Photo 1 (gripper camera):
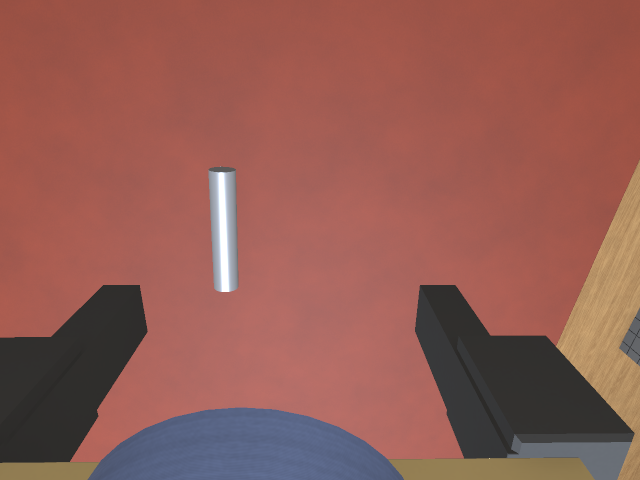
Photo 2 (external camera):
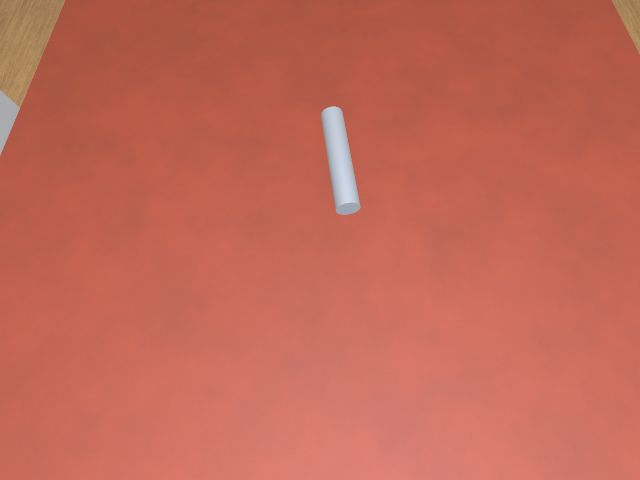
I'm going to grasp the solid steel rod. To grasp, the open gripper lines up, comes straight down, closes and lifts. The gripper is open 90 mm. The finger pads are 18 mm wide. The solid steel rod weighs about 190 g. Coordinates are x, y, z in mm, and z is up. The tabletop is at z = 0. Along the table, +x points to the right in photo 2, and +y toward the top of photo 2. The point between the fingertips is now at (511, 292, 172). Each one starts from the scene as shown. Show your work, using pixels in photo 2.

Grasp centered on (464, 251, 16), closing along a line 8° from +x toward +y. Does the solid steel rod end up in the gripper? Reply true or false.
Open fingertips: (282, 159) and (397, 146)
Their height above the table: 16 mm
Way in: clear.
The fingers overlap it by 2 mm from their tips.
They meet a corner or a slope.
That's too steep for friction to hold.
Answer: false

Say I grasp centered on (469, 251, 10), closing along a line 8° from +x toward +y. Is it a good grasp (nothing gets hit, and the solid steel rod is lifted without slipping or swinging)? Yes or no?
Open fingertips: (290, 164) and (402, 150)
Their height above the table: 10 mm
Way in: clear.
The fingers overlap it by 9 mm from their tips.
Width at the pads: 18 mm
Once gripped, the pads press on it about 5° from head-on.
Weight: about 190 g
Center of mass: (339, 158), 0 mm horizontally from the middle of where it's gripped
The pads can hold that.
Answer: Yes

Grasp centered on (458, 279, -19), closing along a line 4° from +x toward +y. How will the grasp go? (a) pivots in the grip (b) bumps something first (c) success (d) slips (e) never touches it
Open fingertips: (281, 155) and (381, 148)
Their height above the table: -19 mm
Way in: a finger hits the table at (382, 126).
Answer: b
